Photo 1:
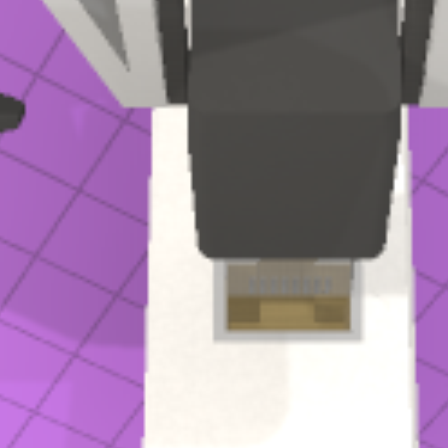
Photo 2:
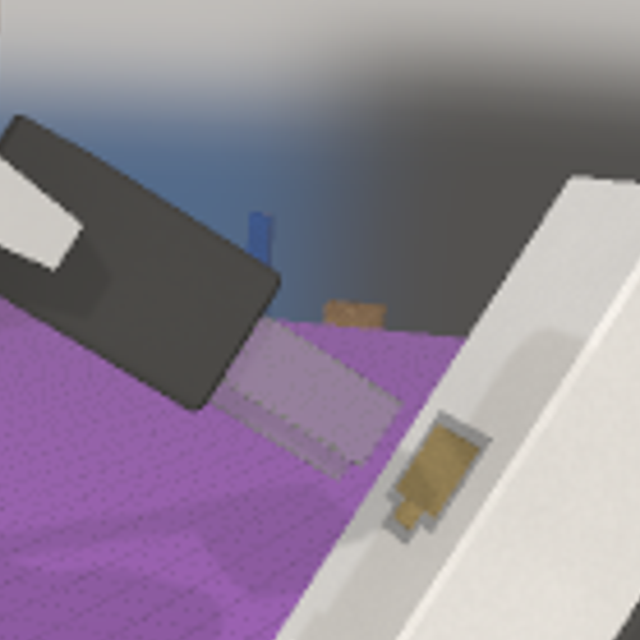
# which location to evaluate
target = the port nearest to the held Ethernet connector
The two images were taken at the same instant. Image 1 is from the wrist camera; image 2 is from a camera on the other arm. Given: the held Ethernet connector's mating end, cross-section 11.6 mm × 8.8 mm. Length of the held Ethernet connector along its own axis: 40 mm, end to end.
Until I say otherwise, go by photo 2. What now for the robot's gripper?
It's lined up and straight, so slide it straight in.
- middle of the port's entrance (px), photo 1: (288, 297)
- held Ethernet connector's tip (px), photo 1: (289, 264)
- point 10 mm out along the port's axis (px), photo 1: (288, 254)
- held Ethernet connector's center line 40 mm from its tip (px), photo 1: (294, 35)
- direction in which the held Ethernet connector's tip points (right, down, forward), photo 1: [0.00, 0.35, 0.94]
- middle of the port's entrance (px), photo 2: (436, 469)
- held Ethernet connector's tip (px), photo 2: (366, 424)
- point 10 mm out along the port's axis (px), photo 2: (347, 412)
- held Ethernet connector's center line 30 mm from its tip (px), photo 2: (78, 244)
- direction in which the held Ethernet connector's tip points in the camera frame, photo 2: [0.81, 0.48, 0.33]
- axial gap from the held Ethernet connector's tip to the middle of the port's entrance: 7.8 mm
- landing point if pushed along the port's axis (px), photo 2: (436, 469)
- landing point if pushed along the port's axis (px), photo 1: (288, 297)
